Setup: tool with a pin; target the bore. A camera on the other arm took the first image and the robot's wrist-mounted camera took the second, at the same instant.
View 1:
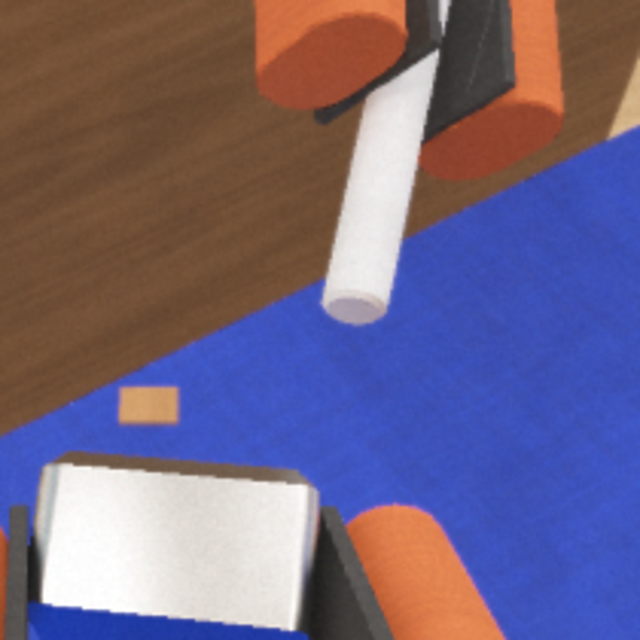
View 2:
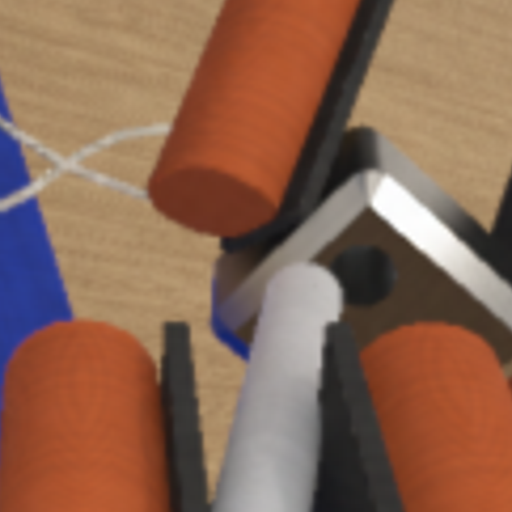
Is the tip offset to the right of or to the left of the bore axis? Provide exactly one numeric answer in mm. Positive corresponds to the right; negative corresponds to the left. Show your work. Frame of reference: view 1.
Tip at [353, 310], bore at [243, 485]
Gap along the axis ≈ 20.2 mm
Pushed straight in, it lands at [337, 492]
Its miss has a component of 94.2 px to the right
Scale that way ≈ 10.07 px/mm
Offset = 94.2 / 10.07 = 9.4 mm
=> 9.4

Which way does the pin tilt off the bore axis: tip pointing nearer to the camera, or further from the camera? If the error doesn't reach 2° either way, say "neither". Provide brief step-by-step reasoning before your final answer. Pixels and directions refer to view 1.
Tip at [353, 310]
20 mm back along its center line: [387, 148]
If it were straight, that would be at [367, 144]
The difference has a component of 2.8 px further from the camera
At about 5.55 px/mm, that's 2.8 / 5.55 = 0.5 mm
Its back end leans asin(0.5 / 20) = 1° that way, so its tip points nearer to the camera
=> neither

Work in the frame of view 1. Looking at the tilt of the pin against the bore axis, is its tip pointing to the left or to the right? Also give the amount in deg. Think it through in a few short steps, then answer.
Tip at [353, 310]
20 mm back along its center line: [387, 148]
If it were straight, that would be at [367, 144]
The difference has a component of 20.6 px to the right
At about 9.54 px/mm, that's 20.6 / 9.54 = 2.2 mm
Its back end leans asin(2.2 / 20) = 6° that way, so its tip points to the left
=> 6° left
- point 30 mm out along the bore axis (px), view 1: [270, 226]
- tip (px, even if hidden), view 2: [303, 296]
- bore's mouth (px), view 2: [362, 276]
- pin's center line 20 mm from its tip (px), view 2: [285, 385]
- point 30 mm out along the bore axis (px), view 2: [381, 416]
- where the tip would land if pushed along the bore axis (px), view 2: [298, 213]

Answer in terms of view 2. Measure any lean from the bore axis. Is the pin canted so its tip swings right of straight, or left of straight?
Right

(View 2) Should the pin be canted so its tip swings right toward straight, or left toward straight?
Left
